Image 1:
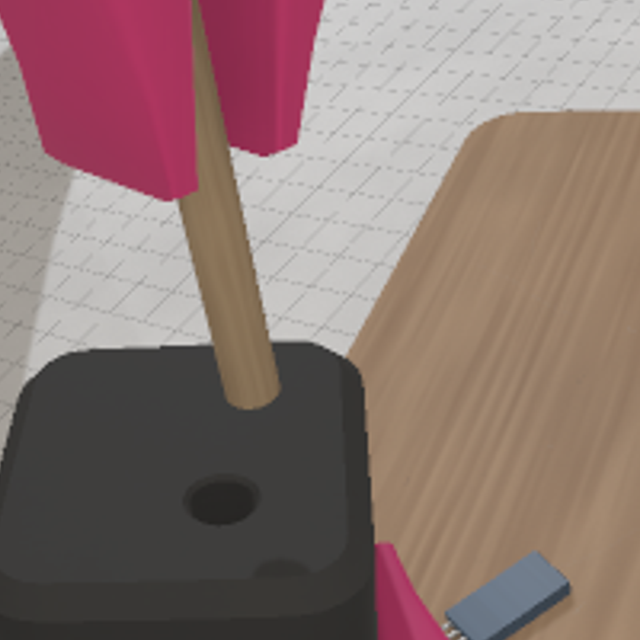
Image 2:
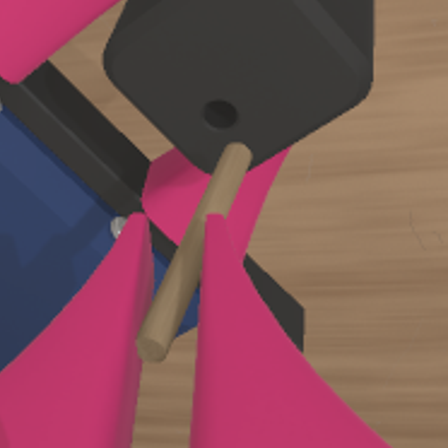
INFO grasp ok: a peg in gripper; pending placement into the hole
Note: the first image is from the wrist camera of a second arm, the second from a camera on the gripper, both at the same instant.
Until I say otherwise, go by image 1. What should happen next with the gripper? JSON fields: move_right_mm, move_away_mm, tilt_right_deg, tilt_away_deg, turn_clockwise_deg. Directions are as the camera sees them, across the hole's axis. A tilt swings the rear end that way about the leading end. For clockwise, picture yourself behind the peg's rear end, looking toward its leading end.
{"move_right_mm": -3.2, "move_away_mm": -2.2, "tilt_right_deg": 6, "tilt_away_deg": 5, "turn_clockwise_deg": 0}
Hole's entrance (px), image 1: (221, 499)
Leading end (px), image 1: (252, 390)
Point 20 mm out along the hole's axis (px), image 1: (196, 277)
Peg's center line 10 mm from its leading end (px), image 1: (228, 284)
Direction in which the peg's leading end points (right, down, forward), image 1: [0.15, 0.77, 0.62]
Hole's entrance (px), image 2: (219, 116)
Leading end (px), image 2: (237, 154)
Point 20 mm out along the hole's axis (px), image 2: (199, 199)
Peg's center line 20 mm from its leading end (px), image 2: (198, 242)
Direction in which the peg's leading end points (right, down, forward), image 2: [0.24, -0.49, 0.84]
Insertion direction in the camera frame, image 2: [0.11, -0.52, 0.85]
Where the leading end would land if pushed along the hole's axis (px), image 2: (244, 121)
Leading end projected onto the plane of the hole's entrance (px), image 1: (260, 476)
